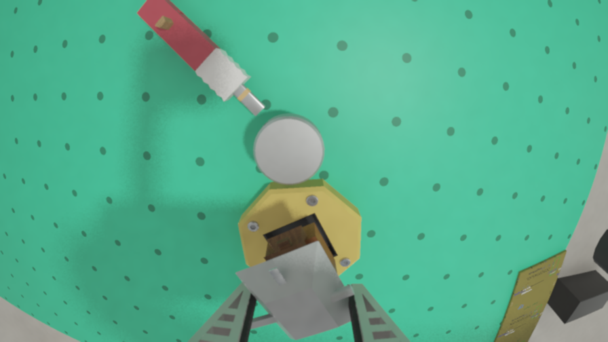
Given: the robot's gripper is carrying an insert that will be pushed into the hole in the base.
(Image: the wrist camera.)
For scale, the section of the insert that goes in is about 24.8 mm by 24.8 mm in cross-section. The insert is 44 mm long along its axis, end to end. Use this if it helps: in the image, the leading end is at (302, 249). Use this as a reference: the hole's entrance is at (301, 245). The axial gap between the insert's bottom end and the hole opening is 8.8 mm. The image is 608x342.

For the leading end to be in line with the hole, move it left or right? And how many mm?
left, 0.5 mm
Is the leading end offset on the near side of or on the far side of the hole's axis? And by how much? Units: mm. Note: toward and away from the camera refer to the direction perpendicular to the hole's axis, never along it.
near side, 3.6 mm
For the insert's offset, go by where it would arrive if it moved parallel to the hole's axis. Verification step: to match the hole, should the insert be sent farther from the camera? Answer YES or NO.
YES
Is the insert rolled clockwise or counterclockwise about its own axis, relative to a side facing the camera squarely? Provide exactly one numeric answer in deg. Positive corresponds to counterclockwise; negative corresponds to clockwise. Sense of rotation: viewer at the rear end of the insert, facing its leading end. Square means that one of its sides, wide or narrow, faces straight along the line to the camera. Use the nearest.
26
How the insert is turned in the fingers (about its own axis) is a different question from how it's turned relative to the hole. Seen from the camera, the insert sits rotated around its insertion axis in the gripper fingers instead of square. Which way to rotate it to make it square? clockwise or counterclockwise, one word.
clockwise
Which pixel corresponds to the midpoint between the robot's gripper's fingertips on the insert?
(302, 288)
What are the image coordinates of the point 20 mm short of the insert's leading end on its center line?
(302, 275)
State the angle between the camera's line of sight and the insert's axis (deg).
36°
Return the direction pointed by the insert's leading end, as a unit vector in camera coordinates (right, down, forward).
[-0.01, -0.34, 0.94]
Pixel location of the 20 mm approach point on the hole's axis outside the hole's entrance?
(301, 269)
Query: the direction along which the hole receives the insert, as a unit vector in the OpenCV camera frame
[-0.01, -0.34, 0.94]
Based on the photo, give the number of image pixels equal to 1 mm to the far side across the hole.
1.5
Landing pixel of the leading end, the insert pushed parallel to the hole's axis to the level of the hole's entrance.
(302, 240)
